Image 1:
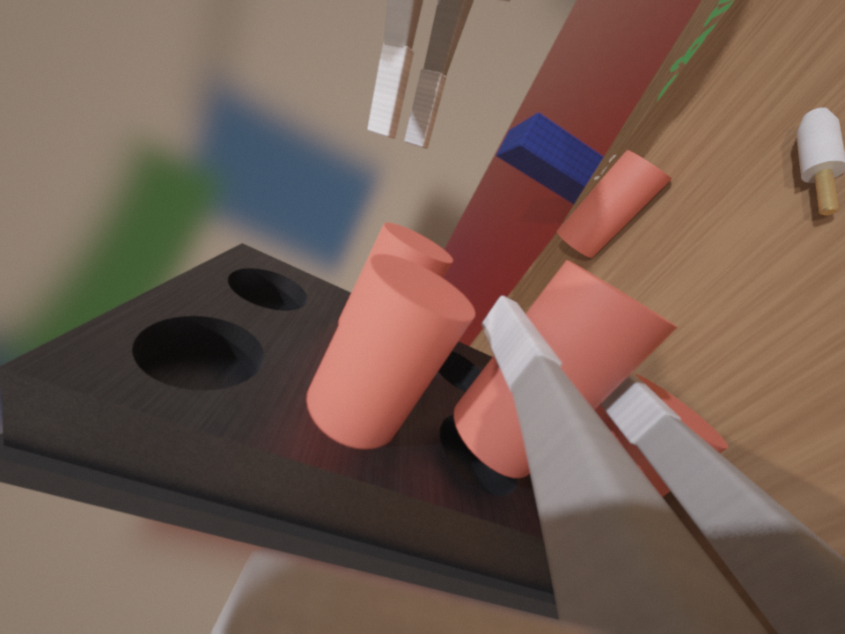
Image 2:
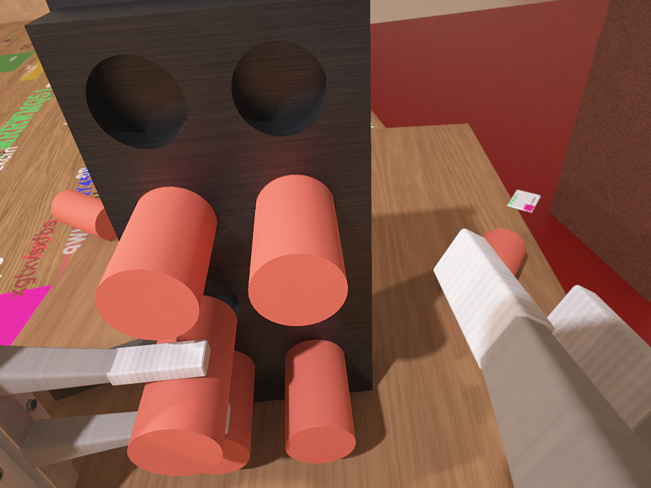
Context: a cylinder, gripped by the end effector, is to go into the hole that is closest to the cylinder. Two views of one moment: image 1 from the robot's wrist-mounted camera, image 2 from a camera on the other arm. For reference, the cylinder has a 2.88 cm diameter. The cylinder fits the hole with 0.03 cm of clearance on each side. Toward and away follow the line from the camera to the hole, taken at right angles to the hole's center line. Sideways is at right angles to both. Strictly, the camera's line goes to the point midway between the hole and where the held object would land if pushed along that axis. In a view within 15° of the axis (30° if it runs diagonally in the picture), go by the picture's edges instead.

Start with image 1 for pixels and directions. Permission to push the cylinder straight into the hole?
Yes. It's lined up and straight, so push it straight in.

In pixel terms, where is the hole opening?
[478, 450]

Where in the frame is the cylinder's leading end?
[493, 434]

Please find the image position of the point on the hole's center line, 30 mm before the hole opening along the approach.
[534, 386]

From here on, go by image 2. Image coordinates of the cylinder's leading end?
[201, 320]

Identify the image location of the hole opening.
[203, 305]

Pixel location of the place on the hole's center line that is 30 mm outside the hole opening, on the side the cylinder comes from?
[192, 363]

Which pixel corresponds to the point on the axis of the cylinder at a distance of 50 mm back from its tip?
[179, 436]

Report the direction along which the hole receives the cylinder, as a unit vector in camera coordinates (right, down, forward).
[-0.07, -0.61, 0.79]

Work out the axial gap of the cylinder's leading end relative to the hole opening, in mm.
8.3 mm

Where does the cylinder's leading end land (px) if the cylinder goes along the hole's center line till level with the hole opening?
[204, 305]

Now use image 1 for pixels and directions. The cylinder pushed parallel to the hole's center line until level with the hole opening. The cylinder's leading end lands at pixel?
[478, 450]

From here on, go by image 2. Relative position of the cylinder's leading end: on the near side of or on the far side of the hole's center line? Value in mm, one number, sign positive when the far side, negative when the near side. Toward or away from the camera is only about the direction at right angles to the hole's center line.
0.1

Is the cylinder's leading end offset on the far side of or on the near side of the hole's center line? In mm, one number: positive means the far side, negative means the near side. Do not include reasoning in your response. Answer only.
0.1
